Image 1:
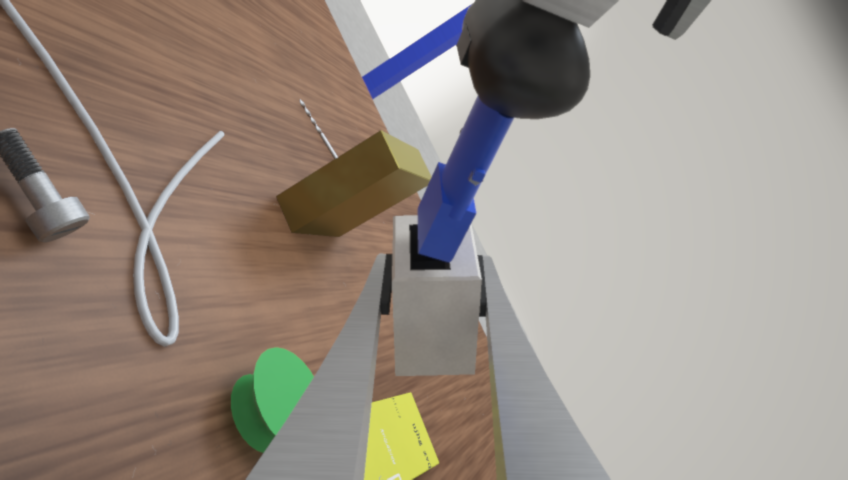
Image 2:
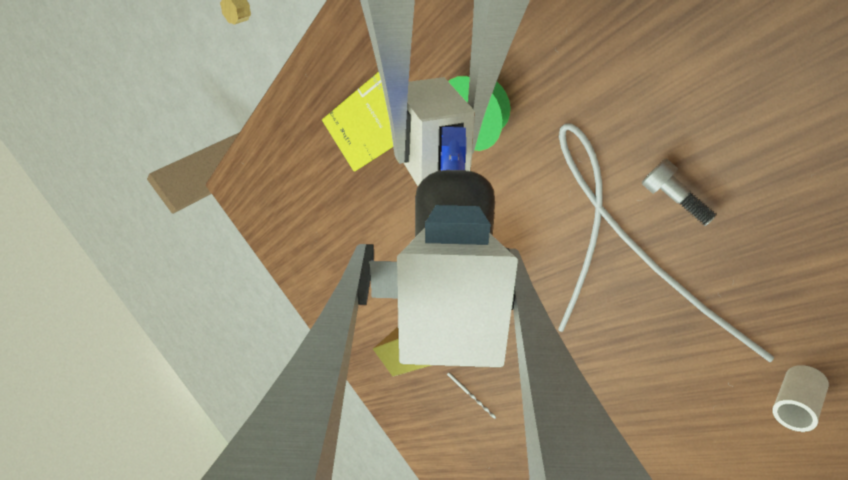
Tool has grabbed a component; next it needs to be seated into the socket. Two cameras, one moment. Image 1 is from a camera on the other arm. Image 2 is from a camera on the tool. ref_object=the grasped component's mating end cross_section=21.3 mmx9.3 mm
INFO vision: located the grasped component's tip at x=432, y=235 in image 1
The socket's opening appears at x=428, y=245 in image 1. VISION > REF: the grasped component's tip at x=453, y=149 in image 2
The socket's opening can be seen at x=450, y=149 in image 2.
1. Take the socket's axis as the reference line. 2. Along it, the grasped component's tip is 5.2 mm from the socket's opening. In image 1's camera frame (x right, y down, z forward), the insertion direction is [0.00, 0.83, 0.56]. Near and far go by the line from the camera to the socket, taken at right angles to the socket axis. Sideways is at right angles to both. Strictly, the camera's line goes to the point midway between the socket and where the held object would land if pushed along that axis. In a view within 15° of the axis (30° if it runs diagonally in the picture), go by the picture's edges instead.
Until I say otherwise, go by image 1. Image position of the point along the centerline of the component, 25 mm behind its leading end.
x=468, y=160

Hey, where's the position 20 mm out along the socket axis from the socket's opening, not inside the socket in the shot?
x=429, y=184

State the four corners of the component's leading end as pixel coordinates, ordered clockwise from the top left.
x=417, y=211, x=445, y=220, x=449, y=262, x=418, y=253

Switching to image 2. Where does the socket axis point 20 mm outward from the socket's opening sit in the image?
x=468, y=173

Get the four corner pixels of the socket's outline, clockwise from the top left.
x=438, y=126, x=464, y=122, x=461, y=170, x=437, y=174

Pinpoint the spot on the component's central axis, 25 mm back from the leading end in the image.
x=453, y=181

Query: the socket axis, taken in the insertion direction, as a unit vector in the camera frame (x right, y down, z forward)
[-0.33, -0.59, 0.74]

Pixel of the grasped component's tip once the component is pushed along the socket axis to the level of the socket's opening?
x=448, y=143

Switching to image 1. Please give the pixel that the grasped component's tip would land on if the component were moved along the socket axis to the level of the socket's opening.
x=432, y=251

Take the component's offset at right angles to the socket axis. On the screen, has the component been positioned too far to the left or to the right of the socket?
It has been positioned too far to the right.

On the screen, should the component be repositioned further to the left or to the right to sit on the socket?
It should be repositioned further to the left.

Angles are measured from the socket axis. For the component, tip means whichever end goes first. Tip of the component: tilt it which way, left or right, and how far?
21° to the right

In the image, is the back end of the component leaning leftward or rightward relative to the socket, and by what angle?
Rightward, 21°

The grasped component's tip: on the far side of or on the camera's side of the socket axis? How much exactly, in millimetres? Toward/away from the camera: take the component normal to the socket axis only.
2.6 mm to the camera's side

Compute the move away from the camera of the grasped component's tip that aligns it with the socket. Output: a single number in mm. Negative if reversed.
2.6
